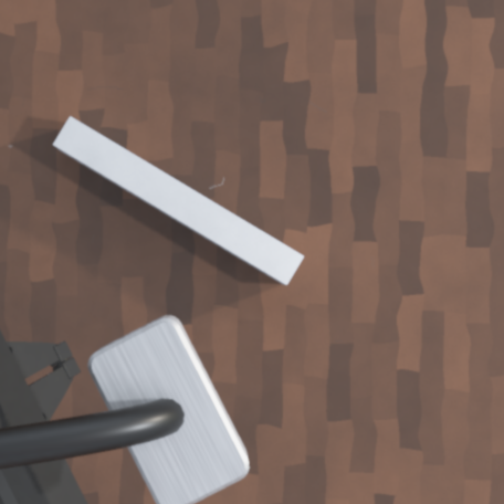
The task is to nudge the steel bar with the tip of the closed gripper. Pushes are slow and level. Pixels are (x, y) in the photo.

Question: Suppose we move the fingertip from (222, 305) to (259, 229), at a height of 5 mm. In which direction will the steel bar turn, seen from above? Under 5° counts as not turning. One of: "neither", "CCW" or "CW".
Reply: CCW

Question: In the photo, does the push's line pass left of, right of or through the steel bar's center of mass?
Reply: Right of it

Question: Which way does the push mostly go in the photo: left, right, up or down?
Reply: up
